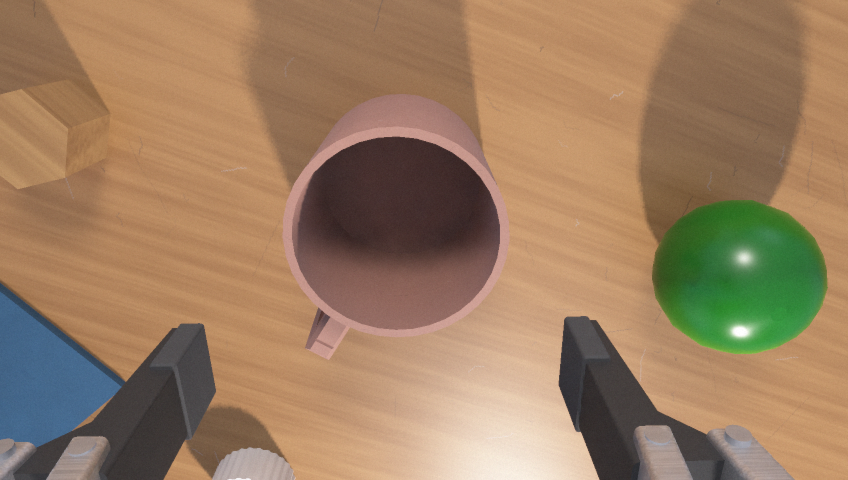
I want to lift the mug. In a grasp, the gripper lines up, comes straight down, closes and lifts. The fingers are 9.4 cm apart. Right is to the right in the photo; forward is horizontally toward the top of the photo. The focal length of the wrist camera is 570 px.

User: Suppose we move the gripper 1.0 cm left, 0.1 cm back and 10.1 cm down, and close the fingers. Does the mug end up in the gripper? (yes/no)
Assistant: no

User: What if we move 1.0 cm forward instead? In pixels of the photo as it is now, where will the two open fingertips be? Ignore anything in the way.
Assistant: [205, 327] and [564, 320]

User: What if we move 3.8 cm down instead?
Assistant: [249, 293] and [534, 288]

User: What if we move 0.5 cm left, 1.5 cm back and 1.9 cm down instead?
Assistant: [220, 365] and [525, 360]

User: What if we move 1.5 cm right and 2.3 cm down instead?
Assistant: [284, 315] and [591, 310]
